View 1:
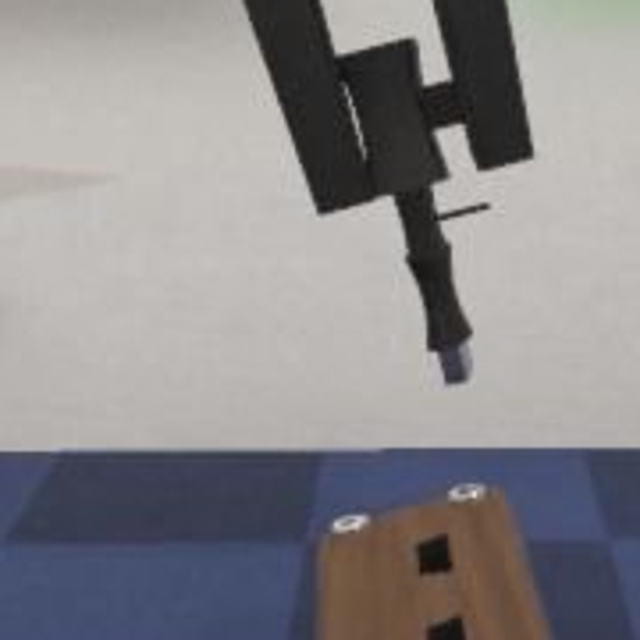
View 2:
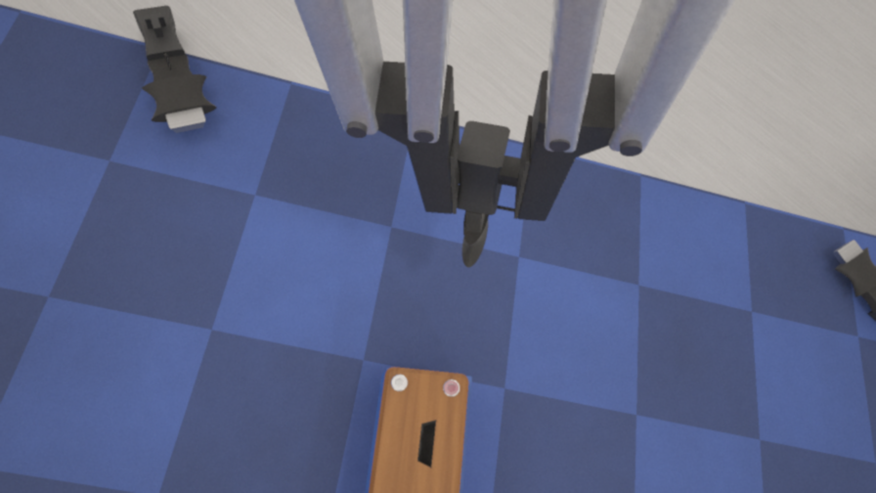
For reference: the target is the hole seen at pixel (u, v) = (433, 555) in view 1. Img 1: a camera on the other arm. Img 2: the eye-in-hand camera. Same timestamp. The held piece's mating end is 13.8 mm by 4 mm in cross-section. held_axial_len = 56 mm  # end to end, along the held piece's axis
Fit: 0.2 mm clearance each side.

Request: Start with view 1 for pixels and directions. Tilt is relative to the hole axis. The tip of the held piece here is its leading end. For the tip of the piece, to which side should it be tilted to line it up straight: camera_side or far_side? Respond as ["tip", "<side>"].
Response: ["tip", "far_side"]
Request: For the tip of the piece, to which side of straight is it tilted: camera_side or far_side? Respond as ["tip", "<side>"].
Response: ["tip", "camera_side"]
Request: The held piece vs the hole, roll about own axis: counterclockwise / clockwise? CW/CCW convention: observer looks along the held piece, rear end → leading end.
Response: Clockwise
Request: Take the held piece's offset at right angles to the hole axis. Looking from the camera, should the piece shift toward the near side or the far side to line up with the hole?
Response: Near side
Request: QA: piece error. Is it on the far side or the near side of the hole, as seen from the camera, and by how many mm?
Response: Far side, 67.9 mm
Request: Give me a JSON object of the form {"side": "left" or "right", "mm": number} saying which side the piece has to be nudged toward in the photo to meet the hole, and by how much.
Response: {"side": "left", "mm": 11.1}
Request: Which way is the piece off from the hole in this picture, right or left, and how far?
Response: Right, 11.1 mm
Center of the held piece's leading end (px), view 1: (460, 378)
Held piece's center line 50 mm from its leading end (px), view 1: (385, 84)
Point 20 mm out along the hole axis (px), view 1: (393, 418)
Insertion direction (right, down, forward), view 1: [0.24, 0.90, 0.37]
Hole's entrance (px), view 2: (426, 442)
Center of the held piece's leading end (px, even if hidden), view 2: (474, 245)
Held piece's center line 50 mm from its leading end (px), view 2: (482, 157)
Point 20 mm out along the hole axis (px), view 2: (422, 437)
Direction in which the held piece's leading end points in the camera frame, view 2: [0.01, 0.50, 0.87]
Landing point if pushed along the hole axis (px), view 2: (474, 250)
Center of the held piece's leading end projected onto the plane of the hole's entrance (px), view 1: (466, 400)
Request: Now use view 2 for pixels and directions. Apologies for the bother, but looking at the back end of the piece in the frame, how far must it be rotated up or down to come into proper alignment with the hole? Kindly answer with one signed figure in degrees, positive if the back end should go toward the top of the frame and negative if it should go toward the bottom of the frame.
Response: -7°
